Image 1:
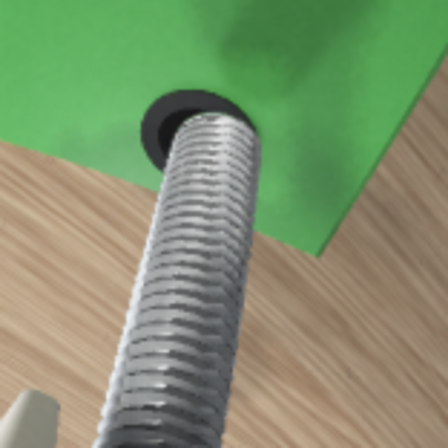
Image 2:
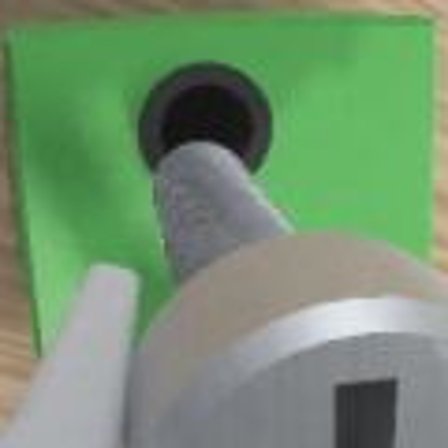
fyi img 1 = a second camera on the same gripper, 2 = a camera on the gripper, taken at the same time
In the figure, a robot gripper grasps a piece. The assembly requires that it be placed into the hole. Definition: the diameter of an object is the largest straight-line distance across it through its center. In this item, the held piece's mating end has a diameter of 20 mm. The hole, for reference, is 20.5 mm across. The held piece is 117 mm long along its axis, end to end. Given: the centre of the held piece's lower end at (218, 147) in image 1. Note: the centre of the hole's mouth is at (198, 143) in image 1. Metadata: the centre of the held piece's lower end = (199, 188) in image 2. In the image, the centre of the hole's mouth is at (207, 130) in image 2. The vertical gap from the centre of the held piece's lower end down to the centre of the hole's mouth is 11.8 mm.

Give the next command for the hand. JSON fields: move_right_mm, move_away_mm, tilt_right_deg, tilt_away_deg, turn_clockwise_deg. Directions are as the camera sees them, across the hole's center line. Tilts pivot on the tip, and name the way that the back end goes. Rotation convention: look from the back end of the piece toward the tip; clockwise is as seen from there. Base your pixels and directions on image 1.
{"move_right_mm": -4.5, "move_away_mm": 9.9, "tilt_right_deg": -6, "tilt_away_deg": 1, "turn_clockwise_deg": 0}
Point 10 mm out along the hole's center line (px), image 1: (188, 166)
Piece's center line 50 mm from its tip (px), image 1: (185, 313)
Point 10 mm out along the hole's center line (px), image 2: (218, 137)
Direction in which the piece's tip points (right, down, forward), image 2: [-0.13, -0.41, 0.90]
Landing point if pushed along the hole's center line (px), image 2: (187, 176)
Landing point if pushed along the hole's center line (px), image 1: (228, 120)
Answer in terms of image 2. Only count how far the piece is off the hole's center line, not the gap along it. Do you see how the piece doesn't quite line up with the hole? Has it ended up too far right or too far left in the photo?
It's ended up too far left.
